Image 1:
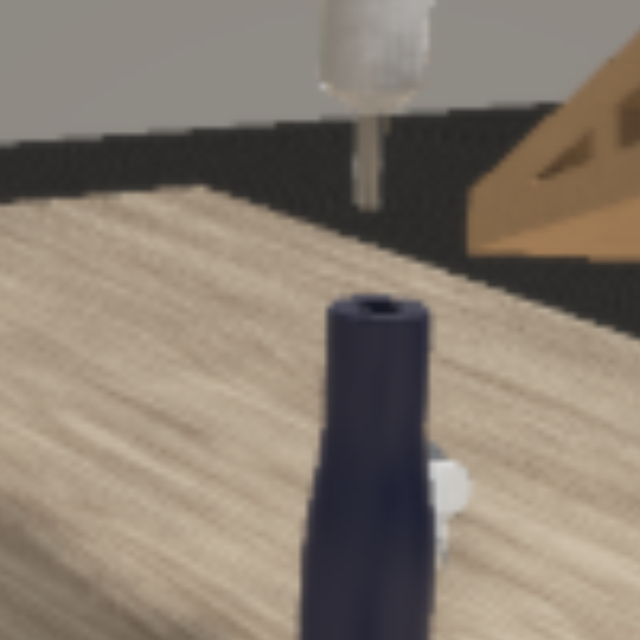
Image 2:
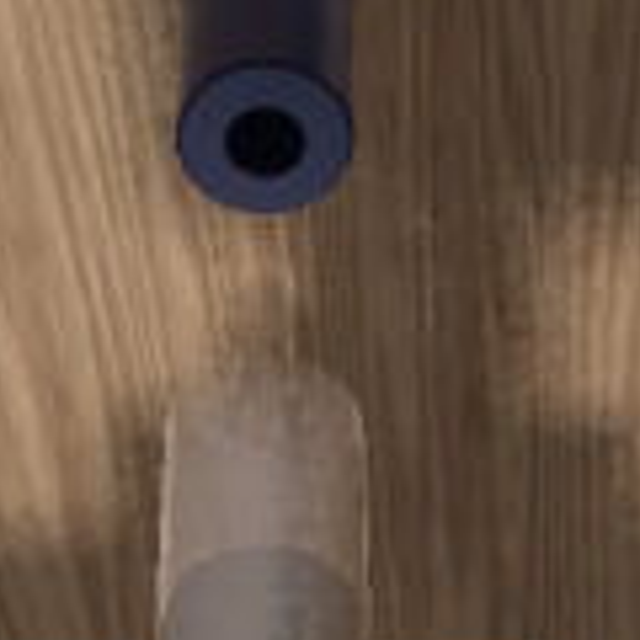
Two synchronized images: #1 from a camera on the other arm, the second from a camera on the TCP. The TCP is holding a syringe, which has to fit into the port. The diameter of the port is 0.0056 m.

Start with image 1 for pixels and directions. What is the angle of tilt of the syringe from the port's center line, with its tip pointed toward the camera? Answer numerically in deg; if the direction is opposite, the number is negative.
0
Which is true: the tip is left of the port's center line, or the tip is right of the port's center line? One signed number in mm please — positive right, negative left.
-2.1
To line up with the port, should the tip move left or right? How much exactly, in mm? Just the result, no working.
right, 2.1 mm
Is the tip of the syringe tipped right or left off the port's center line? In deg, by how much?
0°
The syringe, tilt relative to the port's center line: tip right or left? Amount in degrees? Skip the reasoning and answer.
0°
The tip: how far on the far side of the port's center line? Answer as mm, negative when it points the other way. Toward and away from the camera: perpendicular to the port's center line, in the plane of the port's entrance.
3.3
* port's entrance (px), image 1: (379, 306)
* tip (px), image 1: (366, 205)
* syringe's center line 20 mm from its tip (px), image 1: (374, 29)
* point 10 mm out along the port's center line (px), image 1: (383, 221)
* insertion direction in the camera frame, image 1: [-0.04, 0.94, 0.33]
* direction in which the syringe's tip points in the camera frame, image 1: [-0.05, 0.94, 0.33]
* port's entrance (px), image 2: (264, 142)
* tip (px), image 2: (266, 292)
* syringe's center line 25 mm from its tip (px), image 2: (263, 559)
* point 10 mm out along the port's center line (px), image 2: (264, 233)
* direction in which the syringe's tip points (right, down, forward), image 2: [0.01, -0.77, 0.63]
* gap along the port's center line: 11.0 mm
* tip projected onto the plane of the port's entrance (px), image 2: (266, 191)
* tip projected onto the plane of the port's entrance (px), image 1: (362, 299)
